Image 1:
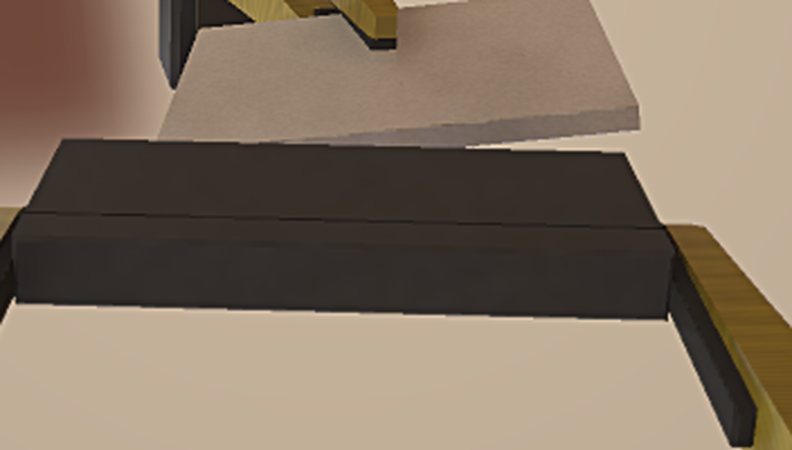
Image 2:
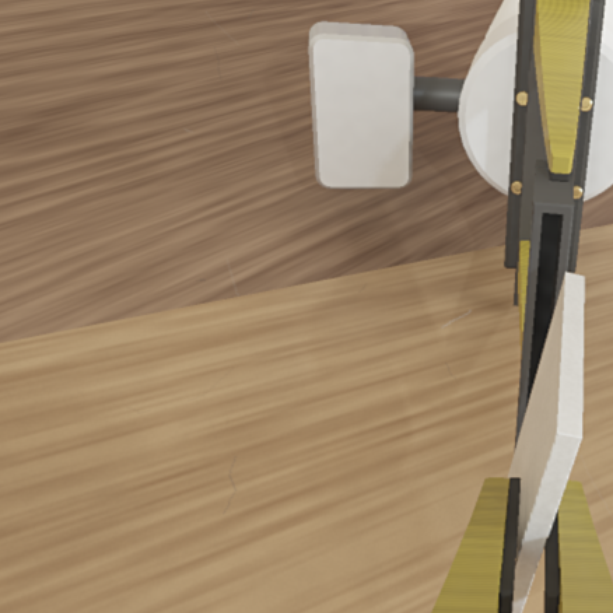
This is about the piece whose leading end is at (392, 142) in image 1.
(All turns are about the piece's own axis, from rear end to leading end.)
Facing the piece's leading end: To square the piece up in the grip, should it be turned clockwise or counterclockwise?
Clockwise
